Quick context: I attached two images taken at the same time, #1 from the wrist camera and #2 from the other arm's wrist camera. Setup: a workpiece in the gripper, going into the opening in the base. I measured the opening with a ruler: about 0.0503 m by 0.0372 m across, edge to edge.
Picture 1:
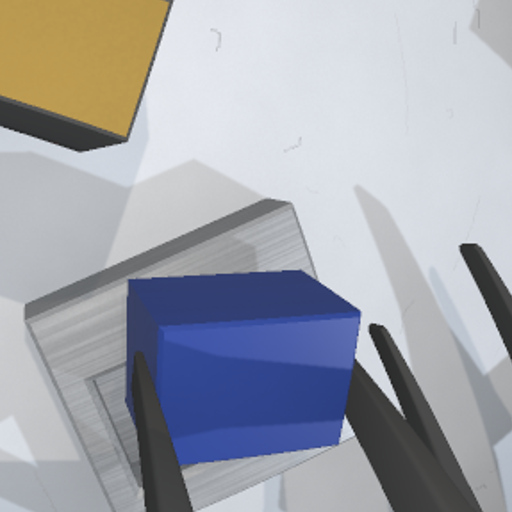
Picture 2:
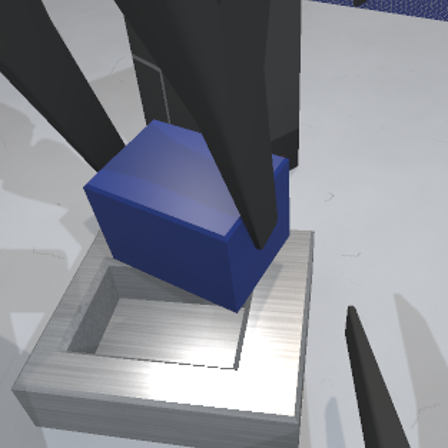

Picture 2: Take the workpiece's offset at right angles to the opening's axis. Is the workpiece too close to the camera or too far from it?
Too far
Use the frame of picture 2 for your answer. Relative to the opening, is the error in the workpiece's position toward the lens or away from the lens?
Away from the lens
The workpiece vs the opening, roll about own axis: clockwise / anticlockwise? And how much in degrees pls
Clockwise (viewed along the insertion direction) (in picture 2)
22° clockwise
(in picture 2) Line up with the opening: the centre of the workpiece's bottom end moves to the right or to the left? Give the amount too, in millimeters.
15.7 mm left
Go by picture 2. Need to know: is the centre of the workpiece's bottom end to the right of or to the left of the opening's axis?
Right
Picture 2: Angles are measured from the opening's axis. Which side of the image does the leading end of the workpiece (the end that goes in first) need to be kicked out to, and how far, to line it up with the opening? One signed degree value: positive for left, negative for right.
3°
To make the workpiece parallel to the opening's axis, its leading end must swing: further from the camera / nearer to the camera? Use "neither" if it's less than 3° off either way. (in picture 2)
Nearer
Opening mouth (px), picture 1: [200, 404]
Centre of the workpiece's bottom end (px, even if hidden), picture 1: [213, 335]
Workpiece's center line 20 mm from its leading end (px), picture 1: [239, 367]
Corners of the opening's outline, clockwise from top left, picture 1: [93, 383], [260, 308], [296, 422], [140, 491]
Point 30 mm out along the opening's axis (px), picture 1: [230, 449]
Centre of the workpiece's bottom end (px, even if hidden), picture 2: [201, 248]
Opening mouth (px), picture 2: [162, 306]
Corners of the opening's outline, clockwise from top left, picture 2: [107, 261], [251, 270], [232, 363], [64, 347]
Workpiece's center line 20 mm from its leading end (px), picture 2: [192, 205]
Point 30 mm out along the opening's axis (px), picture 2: [144, 232]
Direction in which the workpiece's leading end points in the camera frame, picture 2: [0.10, 0.62, 0.78]
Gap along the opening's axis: 7.1 mm
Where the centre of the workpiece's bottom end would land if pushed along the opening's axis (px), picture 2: [204, 264]
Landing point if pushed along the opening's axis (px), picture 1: [206, 328]
